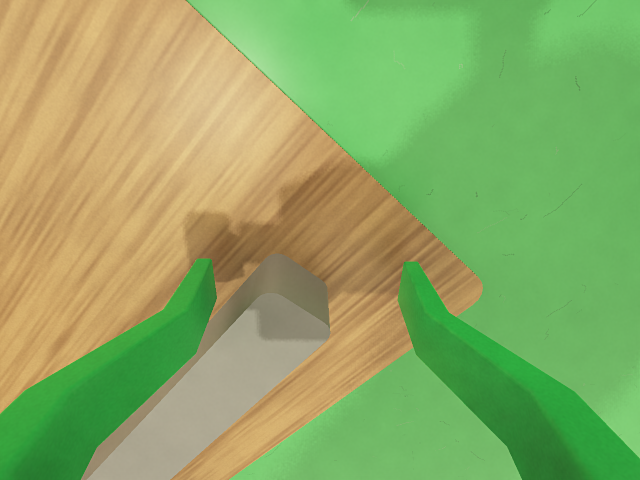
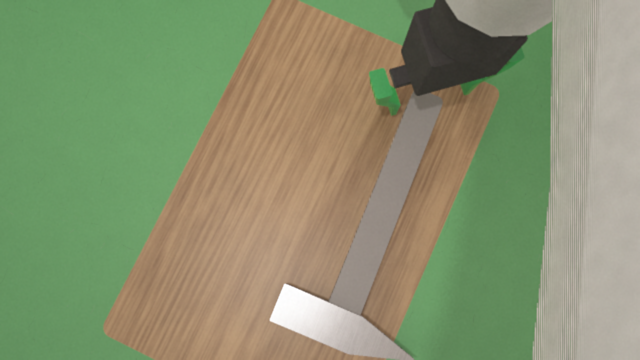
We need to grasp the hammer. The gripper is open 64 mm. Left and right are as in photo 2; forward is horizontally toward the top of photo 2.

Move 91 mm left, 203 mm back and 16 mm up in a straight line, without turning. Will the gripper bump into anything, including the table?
Yes.
